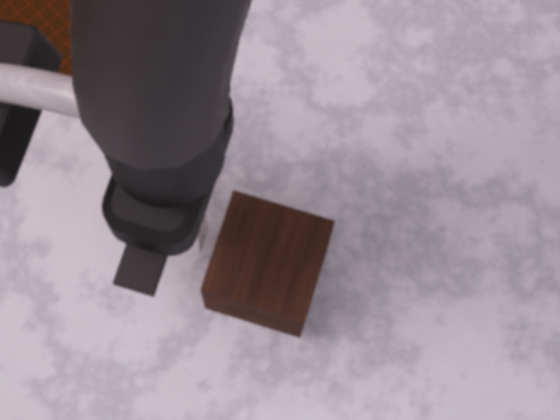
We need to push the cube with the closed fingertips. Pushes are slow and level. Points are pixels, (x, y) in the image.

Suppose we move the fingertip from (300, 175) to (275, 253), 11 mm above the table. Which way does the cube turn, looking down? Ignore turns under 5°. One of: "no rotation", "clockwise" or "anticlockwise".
no rotation
